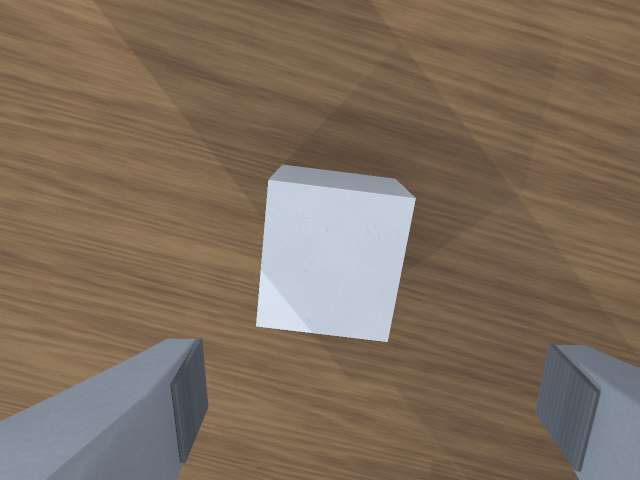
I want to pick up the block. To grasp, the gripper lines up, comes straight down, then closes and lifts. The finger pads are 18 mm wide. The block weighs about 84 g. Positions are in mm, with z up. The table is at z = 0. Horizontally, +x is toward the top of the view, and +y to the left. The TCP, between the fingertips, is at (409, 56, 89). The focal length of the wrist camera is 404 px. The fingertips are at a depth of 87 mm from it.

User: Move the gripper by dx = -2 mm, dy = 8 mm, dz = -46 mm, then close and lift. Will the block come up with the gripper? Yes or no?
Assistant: No

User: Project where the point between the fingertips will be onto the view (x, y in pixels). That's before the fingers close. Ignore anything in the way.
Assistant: (332, 293)

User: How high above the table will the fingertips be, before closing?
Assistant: 43 mm

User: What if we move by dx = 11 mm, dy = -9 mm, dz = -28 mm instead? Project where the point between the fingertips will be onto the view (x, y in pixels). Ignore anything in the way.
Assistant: (395, 279)

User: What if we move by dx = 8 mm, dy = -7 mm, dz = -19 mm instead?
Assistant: (394, 302)
